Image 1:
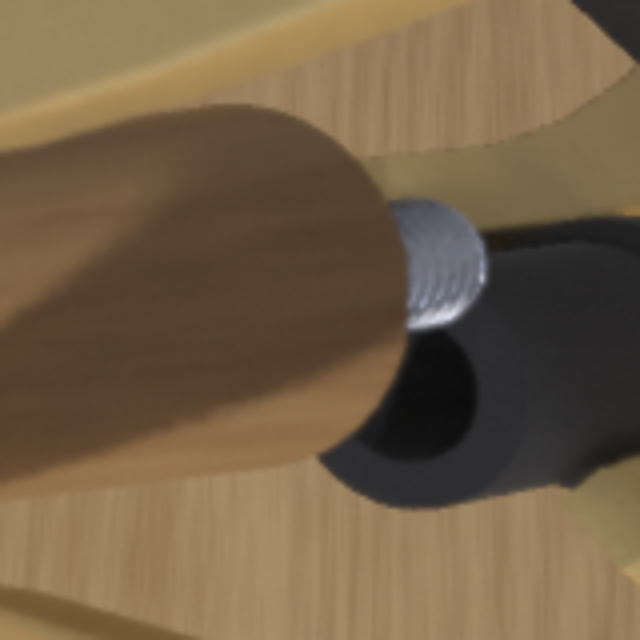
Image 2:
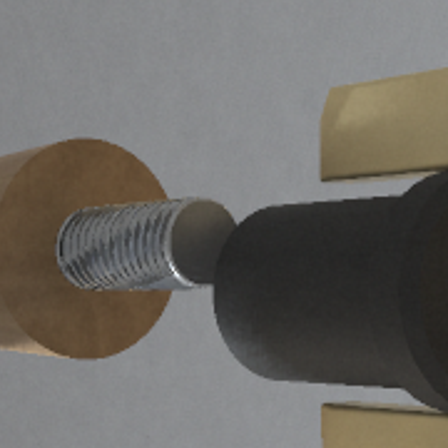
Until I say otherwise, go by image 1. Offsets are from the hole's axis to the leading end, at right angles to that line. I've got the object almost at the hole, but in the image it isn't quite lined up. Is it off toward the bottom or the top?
top

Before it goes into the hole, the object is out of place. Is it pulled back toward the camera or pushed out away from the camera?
Pulled back
